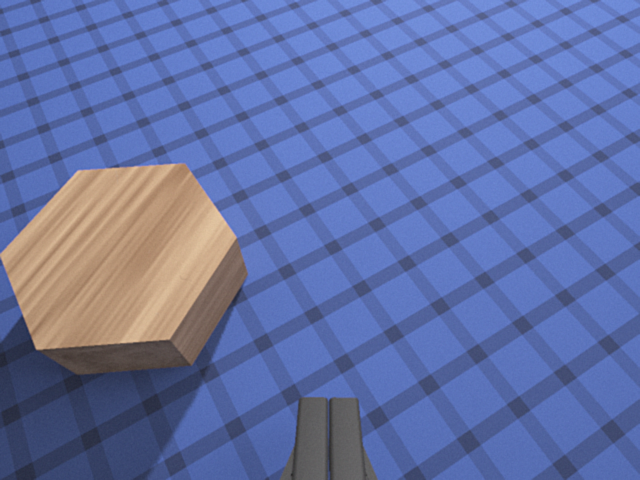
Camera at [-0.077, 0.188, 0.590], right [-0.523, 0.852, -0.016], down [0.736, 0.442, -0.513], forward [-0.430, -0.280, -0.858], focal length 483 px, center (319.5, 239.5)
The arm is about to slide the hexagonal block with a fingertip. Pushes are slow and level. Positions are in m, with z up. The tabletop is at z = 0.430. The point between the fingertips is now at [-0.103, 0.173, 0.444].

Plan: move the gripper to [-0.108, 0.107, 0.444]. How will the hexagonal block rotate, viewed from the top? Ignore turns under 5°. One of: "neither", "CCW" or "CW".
neither

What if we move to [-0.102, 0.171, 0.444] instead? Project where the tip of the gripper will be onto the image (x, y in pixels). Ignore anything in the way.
[321, 408]

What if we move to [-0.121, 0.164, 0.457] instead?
[334, 327]
